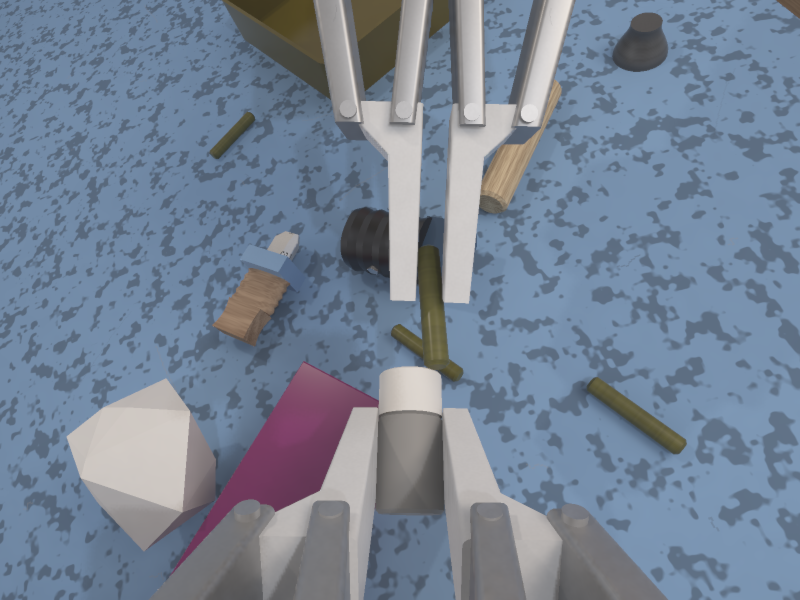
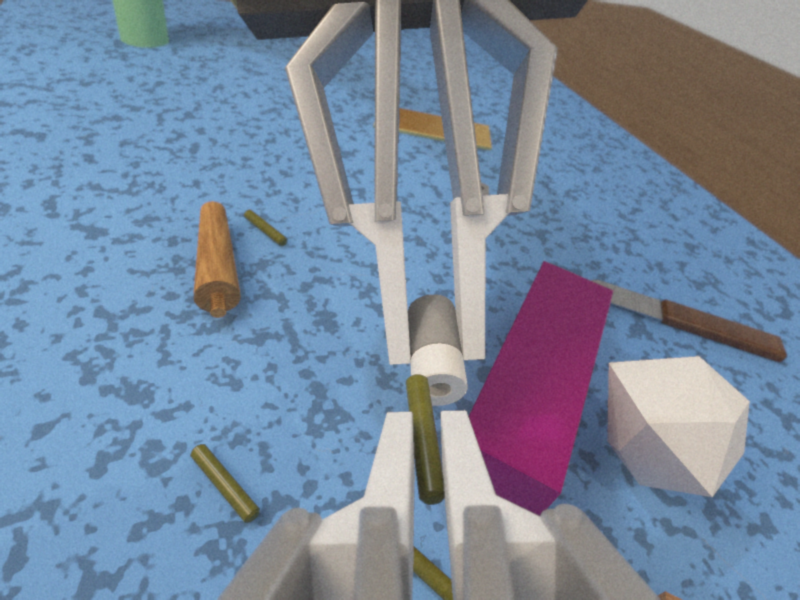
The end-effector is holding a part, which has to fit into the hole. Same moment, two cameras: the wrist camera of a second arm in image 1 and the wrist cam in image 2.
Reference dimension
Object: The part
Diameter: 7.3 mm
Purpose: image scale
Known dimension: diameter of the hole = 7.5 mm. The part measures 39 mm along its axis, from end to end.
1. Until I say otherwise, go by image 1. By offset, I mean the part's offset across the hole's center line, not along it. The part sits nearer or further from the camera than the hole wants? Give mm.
Nearer, 7.1 mm.

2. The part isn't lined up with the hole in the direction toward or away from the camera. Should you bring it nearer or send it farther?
Farther

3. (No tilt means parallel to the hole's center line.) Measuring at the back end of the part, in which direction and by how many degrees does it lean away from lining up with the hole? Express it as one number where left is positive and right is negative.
+3°

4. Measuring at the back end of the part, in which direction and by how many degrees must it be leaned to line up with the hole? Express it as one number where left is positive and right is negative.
-3°

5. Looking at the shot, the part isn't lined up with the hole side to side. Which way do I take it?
Left
